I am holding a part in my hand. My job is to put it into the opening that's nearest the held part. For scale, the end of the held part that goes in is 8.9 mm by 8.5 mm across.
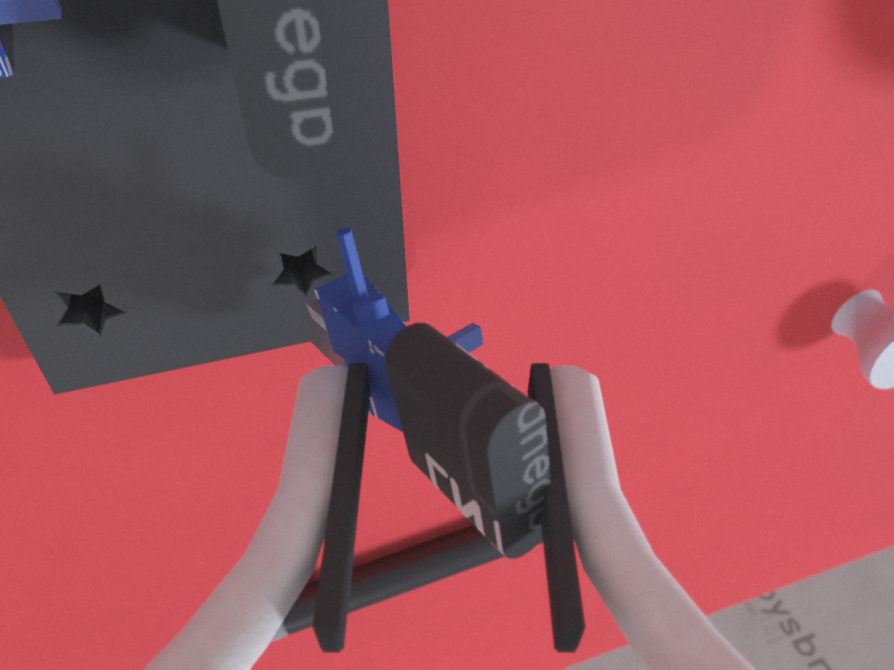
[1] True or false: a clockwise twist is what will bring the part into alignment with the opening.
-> True

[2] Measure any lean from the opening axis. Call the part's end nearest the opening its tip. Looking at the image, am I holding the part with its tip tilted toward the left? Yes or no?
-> Yes

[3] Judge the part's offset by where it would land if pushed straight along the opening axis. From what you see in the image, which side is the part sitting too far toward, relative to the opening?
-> The right

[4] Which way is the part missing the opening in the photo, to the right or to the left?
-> It's missing it to the right.

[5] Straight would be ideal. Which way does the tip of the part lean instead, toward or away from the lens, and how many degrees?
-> Away from the lens, 5°

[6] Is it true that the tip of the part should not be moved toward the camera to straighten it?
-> No

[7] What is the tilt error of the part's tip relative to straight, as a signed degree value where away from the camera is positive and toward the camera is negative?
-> +5°
